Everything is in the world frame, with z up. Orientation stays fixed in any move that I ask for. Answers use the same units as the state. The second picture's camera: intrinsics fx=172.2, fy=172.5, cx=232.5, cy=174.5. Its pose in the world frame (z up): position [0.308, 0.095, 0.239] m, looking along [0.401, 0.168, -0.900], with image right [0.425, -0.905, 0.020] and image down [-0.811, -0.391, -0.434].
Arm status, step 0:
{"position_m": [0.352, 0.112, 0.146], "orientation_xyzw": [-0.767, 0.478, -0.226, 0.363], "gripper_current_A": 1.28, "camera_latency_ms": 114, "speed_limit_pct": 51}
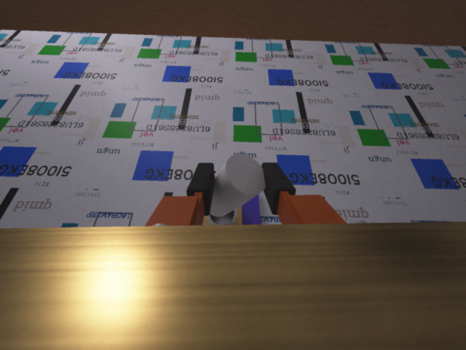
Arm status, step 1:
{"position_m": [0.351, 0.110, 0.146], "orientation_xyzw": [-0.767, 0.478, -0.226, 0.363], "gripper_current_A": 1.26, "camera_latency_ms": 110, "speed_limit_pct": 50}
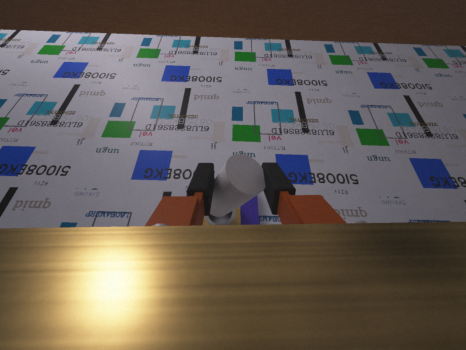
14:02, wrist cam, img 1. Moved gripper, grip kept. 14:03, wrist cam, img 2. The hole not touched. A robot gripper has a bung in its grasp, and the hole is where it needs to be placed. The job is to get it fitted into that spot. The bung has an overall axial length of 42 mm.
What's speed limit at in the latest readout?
50%

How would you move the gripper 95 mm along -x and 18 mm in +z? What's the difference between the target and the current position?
[-0.095, 0.000, 0.018]

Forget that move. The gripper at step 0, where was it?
[0.352, 0.112, 0.146]

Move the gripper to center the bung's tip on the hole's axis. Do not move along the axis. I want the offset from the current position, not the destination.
[0.004, 0.003, 0.000]
